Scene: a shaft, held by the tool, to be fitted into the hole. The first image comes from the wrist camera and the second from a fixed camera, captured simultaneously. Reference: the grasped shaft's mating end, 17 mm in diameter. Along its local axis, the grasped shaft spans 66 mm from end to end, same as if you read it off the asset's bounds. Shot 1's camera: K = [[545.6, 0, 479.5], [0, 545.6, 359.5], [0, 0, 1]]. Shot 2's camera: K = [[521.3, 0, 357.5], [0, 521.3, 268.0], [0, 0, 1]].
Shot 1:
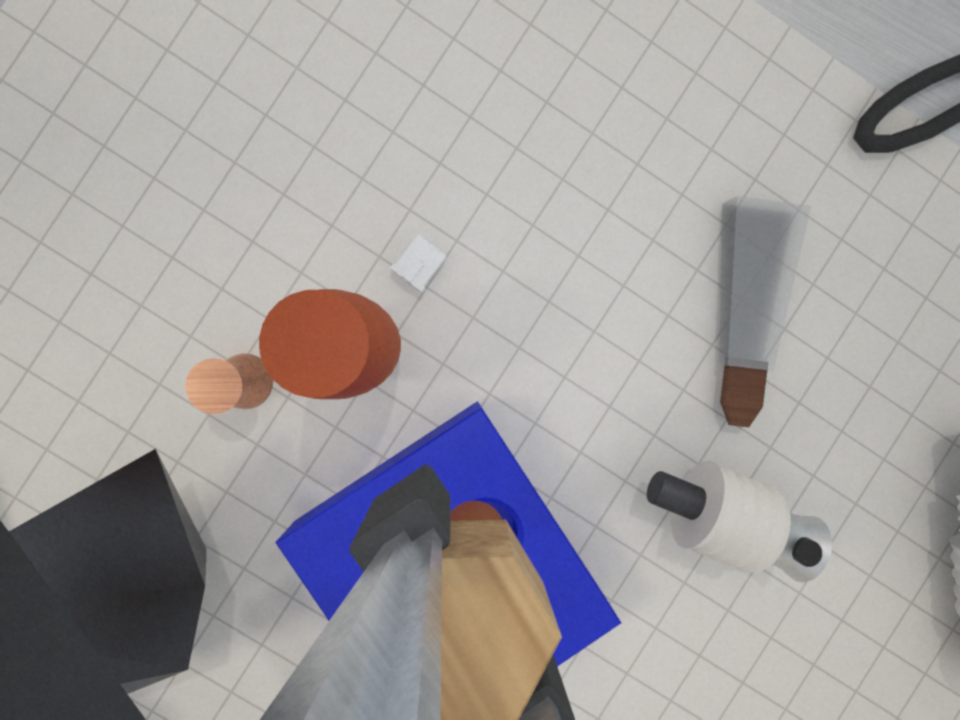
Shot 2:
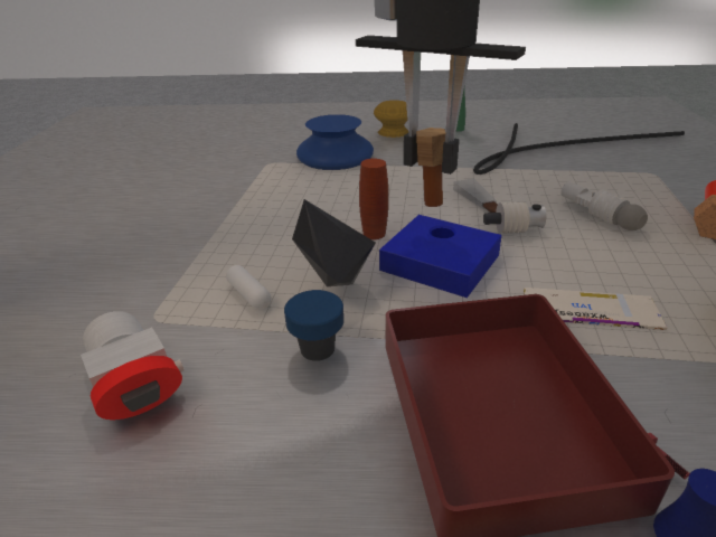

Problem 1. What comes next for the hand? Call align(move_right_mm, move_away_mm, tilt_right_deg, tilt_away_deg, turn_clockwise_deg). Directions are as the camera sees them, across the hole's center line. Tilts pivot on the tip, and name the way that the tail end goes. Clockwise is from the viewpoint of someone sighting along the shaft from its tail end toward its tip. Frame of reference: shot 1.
align(3.1, 10.8, 2, 5, 0)
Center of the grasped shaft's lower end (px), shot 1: (473, 532)
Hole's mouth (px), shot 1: (485, 536)
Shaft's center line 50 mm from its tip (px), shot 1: (471, 601)
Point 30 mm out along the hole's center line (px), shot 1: (492, 575)
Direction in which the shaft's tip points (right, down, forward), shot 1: [0.00, 0.06, 1.00]
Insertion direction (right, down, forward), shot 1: [-0.05, -0.02, 1.00]
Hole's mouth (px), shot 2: (442, 231)
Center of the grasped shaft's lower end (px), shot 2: (433, 203)
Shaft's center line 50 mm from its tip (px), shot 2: (431, 150)
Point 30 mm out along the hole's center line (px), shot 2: (444, 202)
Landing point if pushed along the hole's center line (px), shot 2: (432, 228)
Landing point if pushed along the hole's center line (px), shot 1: (470, 505)
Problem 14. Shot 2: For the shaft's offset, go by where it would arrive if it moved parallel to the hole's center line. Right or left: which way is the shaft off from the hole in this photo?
It's off to the left.
